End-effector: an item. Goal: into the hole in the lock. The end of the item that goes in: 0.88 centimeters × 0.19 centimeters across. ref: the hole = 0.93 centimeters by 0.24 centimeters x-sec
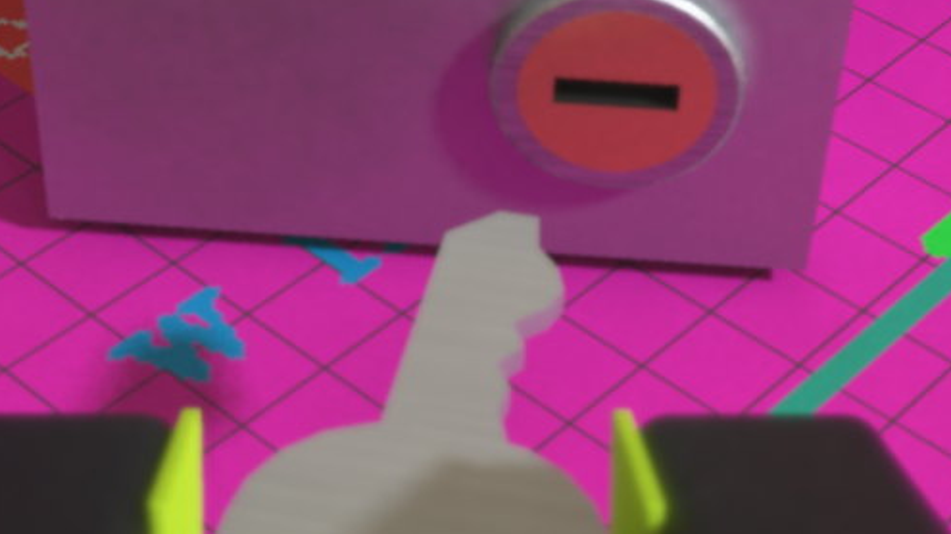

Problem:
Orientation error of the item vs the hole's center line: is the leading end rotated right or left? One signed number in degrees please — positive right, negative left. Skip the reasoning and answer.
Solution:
+8
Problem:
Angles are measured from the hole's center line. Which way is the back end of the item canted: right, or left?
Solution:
It's canted left.
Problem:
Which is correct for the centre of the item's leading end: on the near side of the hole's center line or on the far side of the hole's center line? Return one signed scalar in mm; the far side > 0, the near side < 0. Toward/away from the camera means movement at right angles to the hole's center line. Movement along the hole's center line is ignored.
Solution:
-2
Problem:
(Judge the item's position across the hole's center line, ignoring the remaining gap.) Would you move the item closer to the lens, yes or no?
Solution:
No
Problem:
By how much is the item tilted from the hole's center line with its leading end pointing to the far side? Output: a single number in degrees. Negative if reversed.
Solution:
+1
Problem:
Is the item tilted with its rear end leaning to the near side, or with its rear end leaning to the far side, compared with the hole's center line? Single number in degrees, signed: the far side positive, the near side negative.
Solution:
-1
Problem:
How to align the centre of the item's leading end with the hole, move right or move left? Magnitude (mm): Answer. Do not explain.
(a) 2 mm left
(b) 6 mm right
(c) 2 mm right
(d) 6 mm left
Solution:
b
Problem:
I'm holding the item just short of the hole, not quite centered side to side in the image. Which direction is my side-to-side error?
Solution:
Leftward.
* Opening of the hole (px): (616, 93)
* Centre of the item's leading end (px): (518, 225)
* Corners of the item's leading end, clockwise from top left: (500, 211), (538, 217), (537, 238), (499, 232)
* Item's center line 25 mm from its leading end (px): (437, 489)
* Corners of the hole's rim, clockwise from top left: (554, 76), (681, 84), (677, 111), (552, 102)
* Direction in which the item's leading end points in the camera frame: [0.23, -0.63, 0.75]
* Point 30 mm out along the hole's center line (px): (609, 377)
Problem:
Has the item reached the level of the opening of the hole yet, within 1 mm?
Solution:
No
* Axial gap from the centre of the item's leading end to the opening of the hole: 18 mm
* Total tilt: 8 degrees
